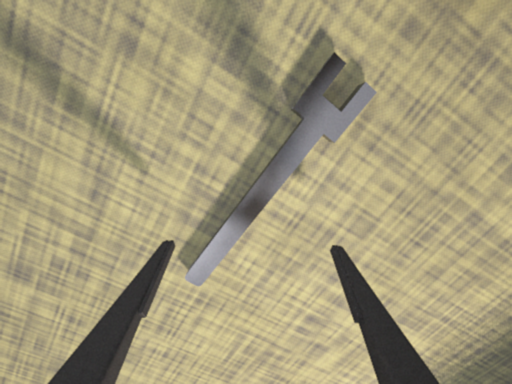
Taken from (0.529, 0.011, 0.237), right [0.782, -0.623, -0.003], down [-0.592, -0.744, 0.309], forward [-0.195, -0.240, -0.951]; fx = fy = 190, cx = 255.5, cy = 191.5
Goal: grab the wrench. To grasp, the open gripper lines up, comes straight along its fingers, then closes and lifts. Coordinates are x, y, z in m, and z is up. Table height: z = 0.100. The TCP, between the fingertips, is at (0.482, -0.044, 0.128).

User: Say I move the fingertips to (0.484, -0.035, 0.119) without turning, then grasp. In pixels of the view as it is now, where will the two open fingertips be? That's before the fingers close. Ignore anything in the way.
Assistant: (173, 225) and (321, 229)

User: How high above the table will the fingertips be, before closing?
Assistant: 0.019 m

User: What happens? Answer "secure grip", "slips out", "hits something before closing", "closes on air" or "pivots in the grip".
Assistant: closes on air
